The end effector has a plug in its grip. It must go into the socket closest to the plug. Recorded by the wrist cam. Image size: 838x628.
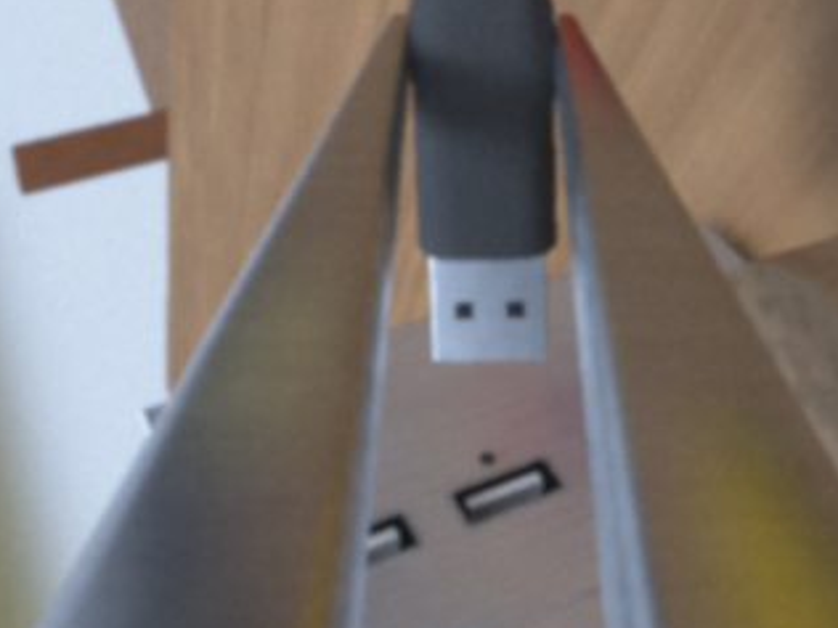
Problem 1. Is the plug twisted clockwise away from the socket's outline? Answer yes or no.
Yes

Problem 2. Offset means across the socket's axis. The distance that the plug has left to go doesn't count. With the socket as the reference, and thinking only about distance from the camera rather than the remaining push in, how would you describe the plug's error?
Closer to the camera than the target

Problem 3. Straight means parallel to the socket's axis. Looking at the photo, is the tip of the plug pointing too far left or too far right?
It's pointing too far right.

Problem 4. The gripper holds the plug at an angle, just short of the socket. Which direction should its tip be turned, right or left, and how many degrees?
Left, 2 degrees

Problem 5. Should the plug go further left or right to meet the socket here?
right

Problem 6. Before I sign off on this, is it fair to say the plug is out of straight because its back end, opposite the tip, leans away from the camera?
Yes

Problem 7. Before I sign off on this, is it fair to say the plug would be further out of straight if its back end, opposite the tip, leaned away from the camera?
Yes

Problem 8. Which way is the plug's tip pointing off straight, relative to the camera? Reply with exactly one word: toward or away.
toward
